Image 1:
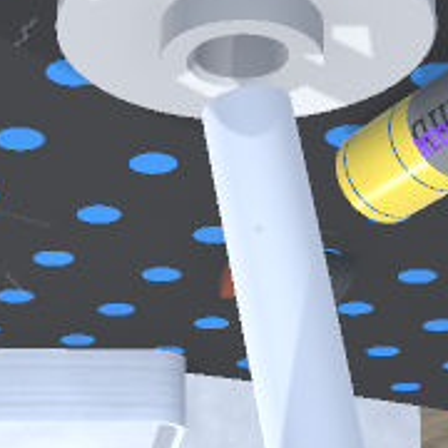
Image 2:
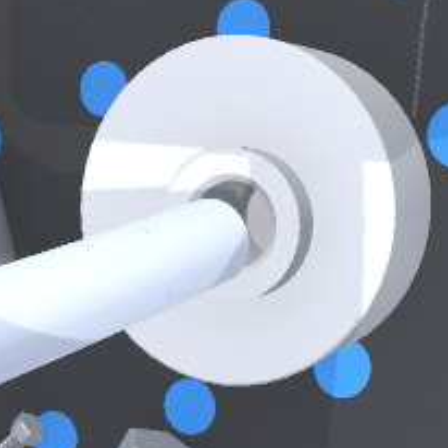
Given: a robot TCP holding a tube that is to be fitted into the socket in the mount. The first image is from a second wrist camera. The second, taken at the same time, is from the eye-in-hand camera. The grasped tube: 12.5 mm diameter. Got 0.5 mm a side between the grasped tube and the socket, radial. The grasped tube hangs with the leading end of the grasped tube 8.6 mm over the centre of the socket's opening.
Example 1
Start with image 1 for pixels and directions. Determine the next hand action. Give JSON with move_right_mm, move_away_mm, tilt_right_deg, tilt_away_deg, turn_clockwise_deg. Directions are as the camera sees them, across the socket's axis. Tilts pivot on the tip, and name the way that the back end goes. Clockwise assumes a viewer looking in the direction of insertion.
{"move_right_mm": -0.7, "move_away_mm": 1.8, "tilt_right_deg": -10, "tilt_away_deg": 1, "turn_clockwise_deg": 0}

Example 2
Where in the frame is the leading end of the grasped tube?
(246, 107)

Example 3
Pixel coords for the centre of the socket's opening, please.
(241, 62)

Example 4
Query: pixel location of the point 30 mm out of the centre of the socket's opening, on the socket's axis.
(241, 251)

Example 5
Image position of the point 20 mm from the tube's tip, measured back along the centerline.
(272, 234)

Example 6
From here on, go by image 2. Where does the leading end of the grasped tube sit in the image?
(212, 241)

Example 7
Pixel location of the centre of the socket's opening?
(229, 225)

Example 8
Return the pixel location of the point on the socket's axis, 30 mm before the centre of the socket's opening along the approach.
(141, 238)

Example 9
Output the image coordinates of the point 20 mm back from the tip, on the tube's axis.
(137, 271)

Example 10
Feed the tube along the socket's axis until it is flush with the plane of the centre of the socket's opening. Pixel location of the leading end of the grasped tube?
(234, 237)

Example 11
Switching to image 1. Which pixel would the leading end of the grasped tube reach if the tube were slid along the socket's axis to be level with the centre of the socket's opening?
(246, 55)

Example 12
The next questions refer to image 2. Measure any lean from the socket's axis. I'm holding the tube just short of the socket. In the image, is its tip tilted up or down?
Up

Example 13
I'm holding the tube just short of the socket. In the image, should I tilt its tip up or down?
Down
